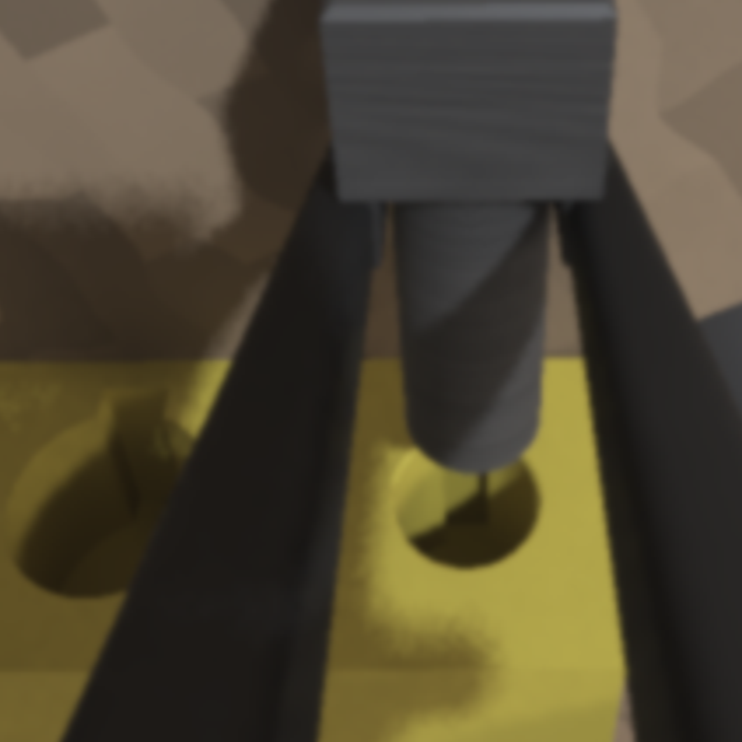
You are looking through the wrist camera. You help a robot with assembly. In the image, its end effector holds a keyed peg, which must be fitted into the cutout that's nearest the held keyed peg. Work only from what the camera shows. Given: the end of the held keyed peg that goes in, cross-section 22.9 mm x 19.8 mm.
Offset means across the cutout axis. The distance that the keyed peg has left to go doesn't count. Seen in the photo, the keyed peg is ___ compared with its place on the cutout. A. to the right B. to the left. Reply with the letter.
A

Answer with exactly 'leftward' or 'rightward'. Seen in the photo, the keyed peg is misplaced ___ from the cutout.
rightward
